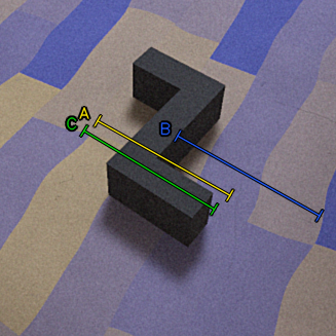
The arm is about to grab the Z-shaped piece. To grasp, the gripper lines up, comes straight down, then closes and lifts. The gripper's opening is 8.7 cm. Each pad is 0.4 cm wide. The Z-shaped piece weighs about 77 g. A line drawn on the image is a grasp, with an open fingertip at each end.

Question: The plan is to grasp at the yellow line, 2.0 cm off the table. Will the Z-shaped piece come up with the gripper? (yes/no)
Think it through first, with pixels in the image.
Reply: Open fingertips: (97, 120) and (229, 195)
Way in: clear.
The fingers overlap it by 1.0 cm from their tips.
Width at the pads: 1.8 cm
Once gripped, the pads press on it head-on.
Weight: about 77 g
Center of mass: (167, 139), 1.6 cm horizontally from the middle of where it's gripped
The pads can hold that.
Answer: yes
